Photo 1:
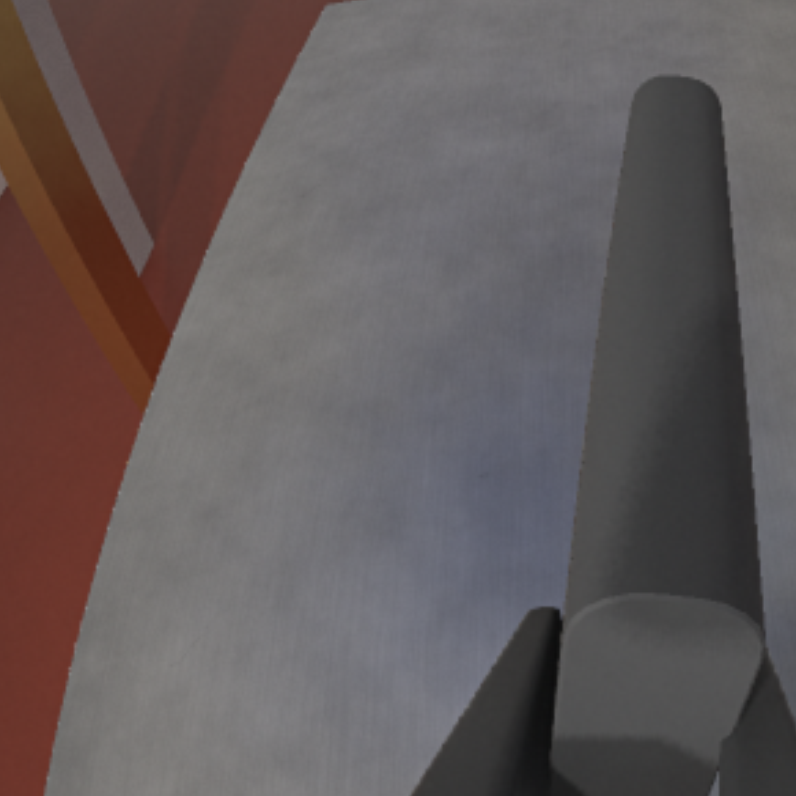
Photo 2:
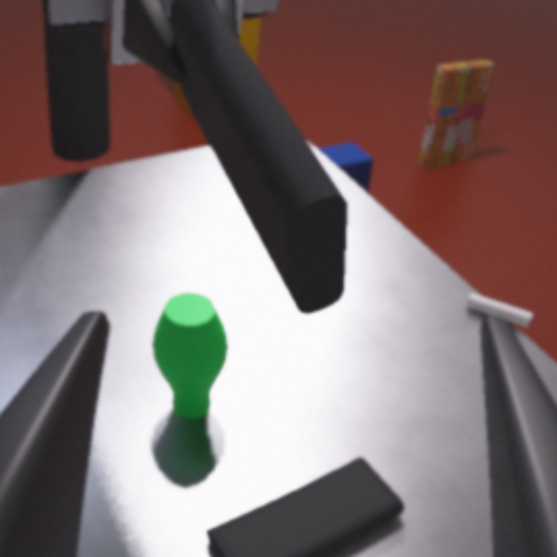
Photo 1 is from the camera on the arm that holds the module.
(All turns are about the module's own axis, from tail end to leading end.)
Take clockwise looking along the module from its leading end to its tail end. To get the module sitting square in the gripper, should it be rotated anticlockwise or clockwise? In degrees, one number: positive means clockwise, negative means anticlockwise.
11.8
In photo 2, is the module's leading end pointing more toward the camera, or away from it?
Toward
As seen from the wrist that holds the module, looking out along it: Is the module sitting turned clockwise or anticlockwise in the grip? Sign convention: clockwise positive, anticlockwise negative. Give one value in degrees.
11.8
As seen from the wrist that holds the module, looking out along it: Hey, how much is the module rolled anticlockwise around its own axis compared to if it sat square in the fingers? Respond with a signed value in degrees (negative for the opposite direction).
-11.8
